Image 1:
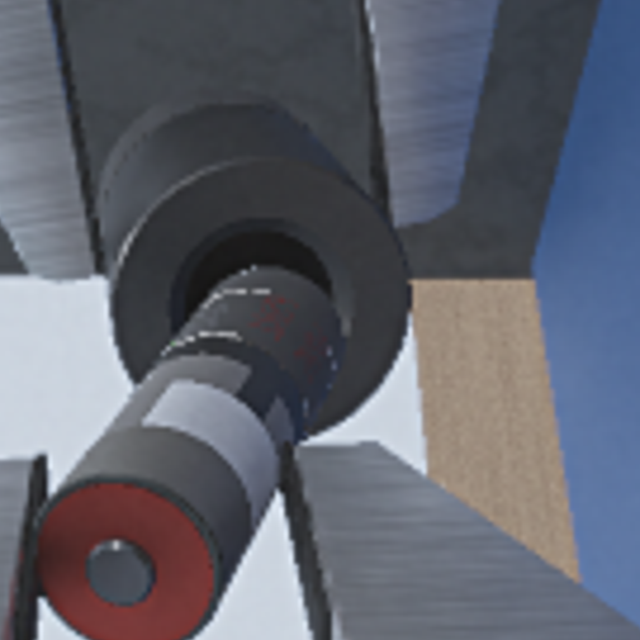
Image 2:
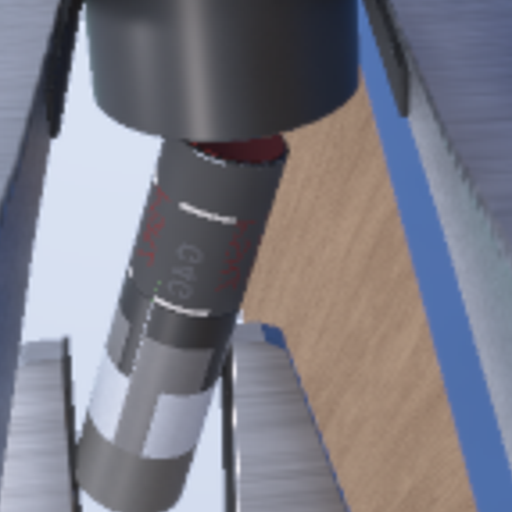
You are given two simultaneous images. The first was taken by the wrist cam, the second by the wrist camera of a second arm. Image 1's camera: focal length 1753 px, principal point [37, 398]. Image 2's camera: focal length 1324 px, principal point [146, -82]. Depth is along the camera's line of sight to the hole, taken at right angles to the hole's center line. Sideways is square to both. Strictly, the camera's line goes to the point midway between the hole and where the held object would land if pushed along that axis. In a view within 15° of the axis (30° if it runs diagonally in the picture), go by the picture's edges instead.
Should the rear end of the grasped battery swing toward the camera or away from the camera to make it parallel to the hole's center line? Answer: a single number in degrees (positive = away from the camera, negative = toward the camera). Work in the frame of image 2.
-1
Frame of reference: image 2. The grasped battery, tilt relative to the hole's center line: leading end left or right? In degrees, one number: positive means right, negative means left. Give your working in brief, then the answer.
Leading end at [230, 131]
50 mm back along its center line: [127, 476]
If it were straight, that would be at [257, 491]
The difference has a component of 128.2 px left
At about 7.96 px/mm, that's 128.2 / 7.96 = 16.1 mm
Its rear end leans asin(16.1 / 50) = 19° that way, so its leading end points right
So: +19
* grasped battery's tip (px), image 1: [271, 338]
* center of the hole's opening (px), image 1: [260, 307]
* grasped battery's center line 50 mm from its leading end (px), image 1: [123, 568]
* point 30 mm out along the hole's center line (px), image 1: [301, 399]
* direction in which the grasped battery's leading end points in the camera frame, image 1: [0.32, -0.35, 0.88]
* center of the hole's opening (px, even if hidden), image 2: [226, 83]
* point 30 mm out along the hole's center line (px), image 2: [243, 313]
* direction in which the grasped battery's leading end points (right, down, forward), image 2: [0.24, -0.92, -0.30]
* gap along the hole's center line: 6.7 mm
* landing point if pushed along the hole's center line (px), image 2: [226, 78]
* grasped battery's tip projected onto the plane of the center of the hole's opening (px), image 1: [263, 320]
